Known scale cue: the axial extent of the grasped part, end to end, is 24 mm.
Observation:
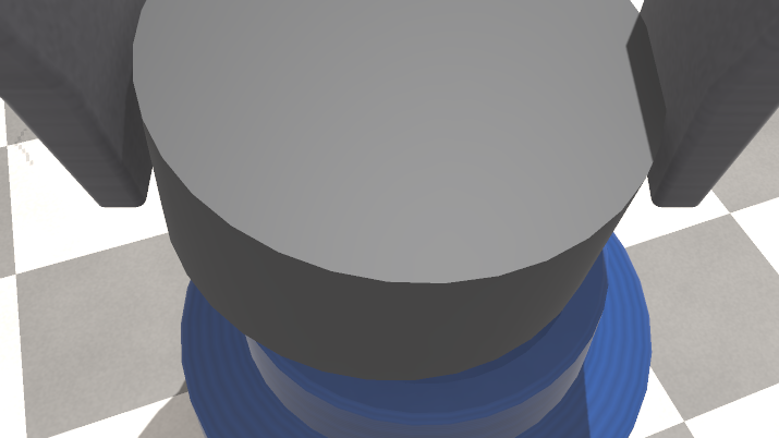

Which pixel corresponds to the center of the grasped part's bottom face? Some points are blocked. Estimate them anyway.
[387, 167]

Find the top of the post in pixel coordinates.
[421, 238]

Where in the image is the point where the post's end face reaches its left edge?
[241, 232]

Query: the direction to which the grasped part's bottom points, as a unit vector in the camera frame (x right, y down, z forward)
[-0.12, 0.61, 0.78]

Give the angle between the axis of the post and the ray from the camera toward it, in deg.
35

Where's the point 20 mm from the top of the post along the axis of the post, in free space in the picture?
[427, 145]

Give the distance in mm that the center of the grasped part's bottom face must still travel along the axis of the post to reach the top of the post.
14 mm

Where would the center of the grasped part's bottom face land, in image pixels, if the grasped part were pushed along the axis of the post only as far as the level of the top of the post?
[387, 228]

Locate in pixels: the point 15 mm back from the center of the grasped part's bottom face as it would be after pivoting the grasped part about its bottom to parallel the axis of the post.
[388, 86]

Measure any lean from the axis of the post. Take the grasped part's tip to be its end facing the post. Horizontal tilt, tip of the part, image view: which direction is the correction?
Right

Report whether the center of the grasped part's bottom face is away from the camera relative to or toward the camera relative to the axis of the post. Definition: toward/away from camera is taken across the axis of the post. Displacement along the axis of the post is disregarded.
Away

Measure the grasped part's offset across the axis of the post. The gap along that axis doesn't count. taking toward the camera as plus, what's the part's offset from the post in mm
-2 mm

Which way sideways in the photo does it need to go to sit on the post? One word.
right

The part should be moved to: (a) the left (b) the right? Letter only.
b

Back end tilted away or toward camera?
toward

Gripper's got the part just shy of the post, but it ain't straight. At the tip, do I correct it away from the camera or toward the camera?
Toward
